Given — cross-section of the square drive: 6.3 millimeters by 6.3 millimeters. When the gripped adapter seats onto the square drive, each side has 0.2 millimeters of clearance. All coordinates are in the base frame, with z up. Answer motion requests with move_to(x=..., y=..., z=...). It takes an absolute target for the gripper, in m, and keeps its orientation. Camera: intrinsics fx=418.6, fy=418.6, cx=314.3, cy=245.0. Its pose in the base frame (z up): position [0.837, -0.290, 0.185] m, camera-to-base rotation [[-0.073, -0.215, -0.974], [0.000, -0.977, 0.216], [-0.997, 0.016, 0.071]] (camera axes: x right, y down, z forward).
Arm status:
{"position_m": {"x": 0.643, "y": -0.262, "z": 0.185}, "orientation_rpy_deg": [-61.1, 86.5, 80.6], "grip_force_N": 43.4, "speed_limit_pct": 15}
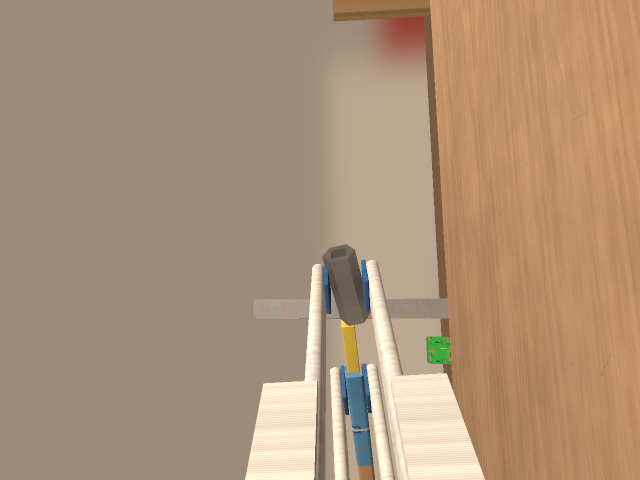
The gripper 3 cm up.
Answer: move_to(x=0.643, y=-0.262, z=0.215)

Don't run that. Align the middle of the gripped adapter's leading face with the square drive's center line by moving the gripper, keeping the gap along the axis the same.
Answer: move_to(x=0.641, y=-0.261, z=0.189)
